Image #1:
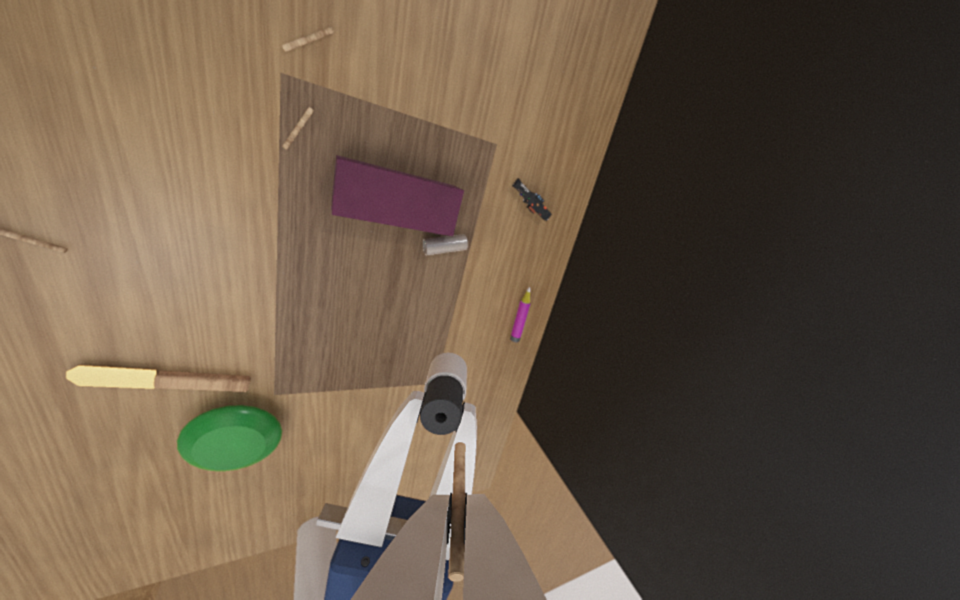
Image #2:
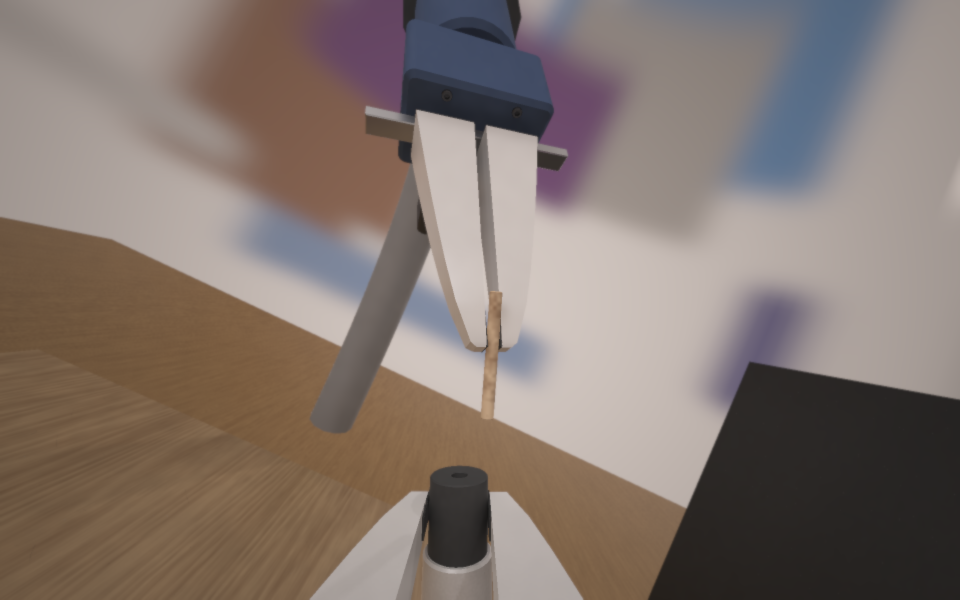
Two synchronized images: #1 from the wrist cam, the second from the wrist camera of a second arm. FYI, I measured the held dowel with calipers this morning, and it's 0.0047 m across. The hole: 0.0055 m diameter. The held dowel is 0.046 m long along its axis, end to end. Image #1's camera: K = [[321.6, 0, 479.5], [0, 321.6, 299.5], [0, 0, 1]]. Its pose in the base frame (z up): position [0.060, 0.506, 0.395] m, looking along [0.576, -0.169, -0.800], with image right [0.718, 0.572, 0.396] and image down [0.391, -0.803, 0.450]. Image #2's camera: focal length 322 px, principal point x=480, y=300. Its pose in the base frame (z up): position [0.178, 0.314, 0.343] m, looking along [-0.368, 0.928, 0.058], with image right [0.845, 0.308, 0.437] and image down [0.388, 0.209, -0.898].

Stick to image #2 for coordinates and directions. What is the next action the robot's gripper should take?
Swing the held dowel's rear end 3.5° left and 9.0° to the far side, pivoting on its tip. Move the held dowel 9 mm left and 2 mm to the near side. Then guide it straight in.
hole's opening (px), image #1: x=440, y=417
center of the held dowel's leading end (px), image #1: x=460, y=445
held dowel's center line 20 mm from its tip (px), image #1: x=458, y=491
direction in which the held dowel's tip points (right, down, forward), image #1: [-0.03, -0.42, 0.91]
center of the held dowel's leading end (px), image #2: x=487, y=418
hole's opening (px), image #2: x=459, y=474
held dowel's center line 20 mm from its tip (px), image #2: x=491, y=362
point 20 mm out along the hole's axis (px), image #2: x=460, y=413
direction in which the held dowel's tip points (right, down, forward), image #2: [-0.07, 1.00, -0.02]
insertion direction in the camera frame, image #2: [-0.01, 0.98, -0.18]
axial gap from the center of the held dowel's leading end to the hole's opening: 18 mm
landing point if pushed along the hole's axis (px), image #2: x=486, y=472
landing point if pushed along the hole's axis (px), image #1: x=461, y=418
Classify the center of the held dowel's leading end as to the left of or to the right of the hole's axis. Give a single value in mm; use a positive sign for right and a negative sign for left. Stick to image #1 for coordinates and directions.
10
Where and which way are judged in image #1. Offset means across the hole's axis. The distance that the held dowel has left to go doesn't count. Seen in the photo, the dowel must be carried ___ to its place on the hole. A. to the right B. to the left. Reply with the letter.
B
